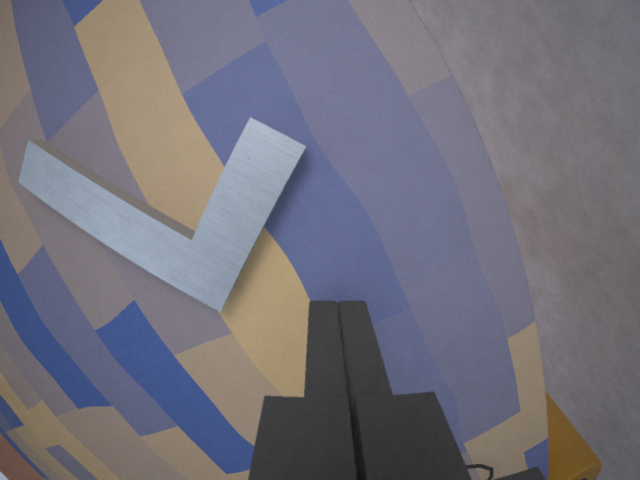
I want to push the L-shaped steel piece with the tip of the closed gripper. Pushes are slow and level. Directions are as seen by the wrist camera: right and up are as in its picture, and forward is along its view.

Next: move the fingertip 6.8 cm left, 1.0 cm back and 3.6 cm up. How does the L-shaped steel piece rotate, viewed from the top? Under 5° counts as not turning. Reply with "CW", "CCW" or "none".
none
